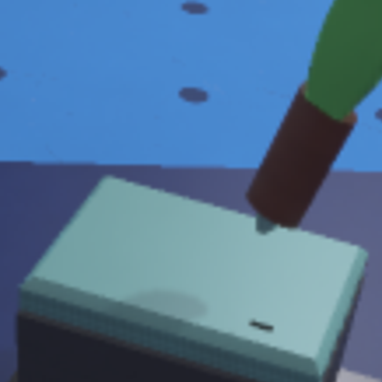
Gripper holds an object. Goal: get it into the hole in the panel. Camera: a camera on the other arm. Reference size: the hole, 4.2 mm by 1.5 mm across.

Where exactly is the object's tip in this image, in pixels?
(260, 232)
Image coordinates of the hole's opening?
(261, 326)
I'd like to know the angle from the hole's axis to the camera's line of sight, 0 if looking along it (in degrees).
53°
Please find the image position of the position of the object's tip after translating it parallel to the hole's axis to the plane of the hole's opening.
(250, 288)
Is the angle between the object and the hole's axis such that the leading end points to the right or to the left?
left
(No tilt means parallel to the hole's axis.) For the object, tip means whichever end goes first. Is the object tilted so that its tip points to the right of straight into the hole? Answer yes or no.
no
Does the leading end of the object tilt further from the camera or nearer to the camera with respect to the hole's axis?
further
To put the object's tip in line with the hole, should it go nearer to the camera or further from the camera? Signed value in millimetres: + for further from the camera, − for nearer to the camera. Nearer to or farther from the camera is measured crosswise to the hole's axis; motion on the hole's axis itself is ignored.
-10
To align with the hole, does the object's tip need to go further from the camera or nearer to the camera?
nearer
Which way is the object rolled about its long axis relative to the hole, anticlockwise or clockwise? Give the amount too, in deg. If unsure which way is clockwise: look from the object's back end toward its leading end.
Unclear from this view: somewhere between 34° clockwise and 20° anticlockwise. I'd look again from closer, or from another side.
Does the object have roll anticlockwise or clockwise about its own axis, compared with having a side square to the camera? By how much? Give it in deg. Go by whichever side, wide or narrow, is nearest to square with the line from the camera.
Can't tell exactly from this view: probably between 51° clockwise and 4° anticlockwise. I'd look again from closer, or from another side.
